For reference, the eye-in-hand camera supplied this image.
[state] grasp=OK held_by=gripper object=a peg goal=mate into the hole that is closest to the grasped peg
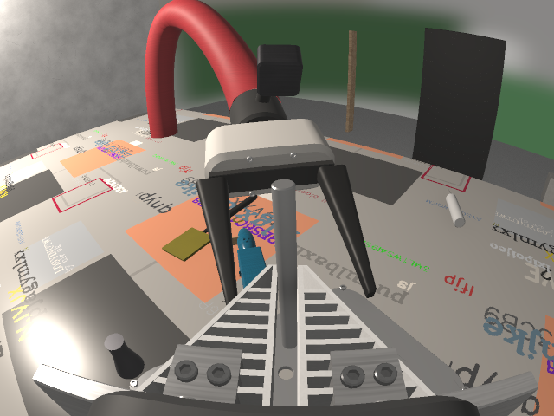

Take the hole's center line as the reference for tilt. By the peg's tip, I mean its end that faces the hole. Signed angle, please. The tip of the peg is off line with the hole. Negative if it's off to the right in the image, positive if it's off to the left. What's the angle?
-1.6°
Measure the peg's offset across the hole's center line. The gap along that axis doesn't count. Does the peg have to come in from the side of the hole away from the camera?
Yes
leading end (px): (289, 342)
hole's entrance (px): (286, 372)
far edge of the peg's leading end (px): (289, 336)
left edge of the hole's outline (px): (278, 372)
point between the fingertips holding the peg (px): (287, 277)
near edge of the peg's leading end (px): (289, 349)
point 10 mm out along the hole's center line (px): (286, 362)
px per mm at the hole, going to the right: 2.2
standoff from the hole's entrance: 20 mm
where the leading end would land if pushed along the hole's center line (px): (289, 366)
